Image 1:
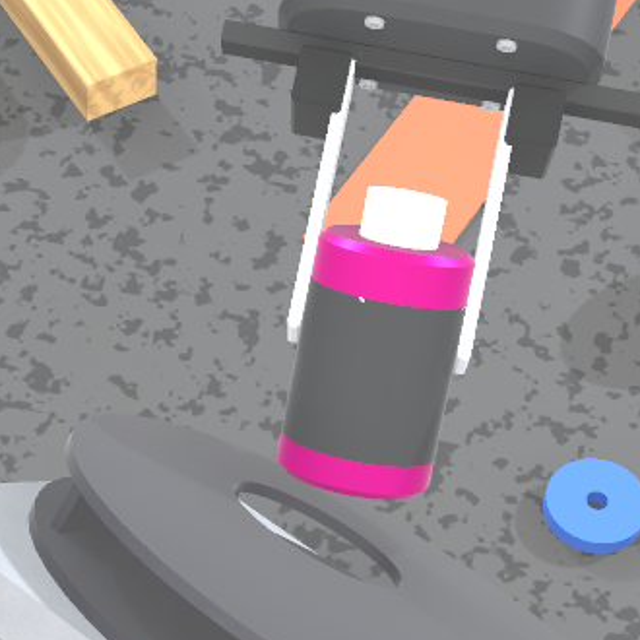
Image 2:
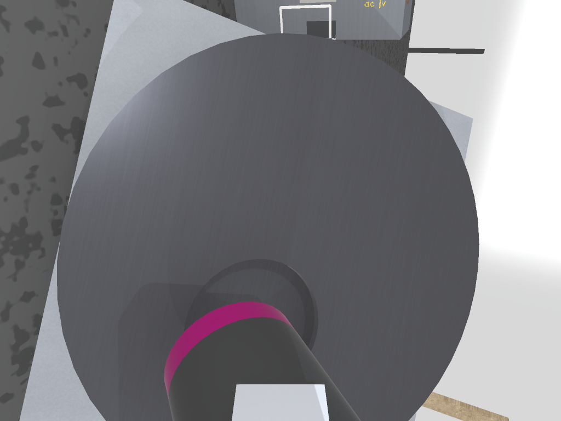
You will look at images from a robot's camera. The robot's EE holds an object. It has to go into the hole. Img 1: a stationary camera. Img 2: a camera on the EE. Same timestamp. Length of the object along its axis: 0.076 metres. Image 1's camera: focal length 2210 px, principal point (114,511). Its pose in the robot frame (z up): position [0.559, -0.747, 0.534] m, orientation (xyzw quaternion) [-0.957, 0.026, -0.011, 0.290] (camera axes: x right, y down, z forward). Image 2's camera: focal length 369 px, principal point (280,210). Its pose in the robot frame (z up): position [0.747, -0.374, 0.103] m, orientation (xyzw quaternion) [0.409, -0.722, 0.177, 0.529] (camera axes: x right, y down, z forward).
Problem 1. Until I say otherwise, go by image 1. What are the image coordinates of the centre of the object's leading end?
(350,477)
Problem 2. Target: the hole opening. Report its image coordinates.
(318,533)
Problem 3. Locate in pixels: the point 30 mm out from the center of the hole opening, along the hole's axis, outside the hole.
(376,436)
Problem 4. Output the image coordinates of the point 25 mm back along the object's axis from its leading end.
(369,386)
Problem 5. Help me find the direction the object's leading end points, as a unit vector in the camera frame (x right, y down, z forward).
[-0.16, 0.95, 0.28]
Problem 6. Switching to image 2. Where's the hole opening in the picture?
(255,328)
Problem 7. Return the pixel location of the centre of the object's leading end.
(230,354)
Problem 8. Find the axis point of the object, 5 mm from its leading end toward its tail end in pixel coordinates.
(236,365)
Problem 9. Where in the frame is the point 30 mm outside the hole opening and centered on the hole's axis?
(287,365)
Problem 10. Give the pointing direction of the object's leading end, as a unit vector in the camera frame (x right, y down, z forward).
[-0.42, -0.36, 0.83]
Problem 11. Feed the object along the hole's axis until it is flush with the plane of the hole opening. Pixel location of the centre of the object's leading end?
(220,337)
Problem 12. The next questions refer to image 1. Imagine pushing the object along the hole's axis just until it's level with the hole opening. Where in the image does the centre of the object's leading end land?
(323,523)
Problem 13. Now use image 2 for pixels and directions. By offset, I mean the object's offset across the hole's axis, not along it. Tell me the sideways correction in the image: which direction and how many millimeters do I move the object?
Right, 12.7 mm
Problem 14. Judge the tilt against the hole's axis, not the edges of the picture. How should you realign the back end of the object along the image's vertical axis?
Tilt it up
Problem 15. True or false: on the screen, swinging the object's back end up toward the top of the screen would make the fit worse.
False
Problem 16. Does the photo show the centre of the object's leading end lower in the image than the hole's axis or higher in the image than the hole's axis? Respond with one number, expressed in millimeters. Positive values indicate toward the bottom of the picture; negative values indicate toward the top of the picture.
1.2
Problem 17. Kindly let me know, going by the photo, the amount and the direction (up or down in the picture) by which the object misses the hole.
Down, 1.2 mm
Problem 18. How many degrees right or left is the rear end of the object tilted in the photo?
5° right.
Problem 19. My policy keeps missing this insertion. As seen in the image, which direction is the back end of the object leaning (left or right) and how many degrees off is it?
Right, 5 degrees
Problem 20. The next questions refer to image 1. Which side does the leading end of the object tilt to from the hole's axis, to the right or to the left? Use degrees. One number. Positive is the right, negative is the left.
19
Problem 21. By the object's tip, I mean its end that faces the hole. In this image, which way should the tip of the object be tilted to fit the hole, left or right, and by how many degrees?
Left, 19 degrees
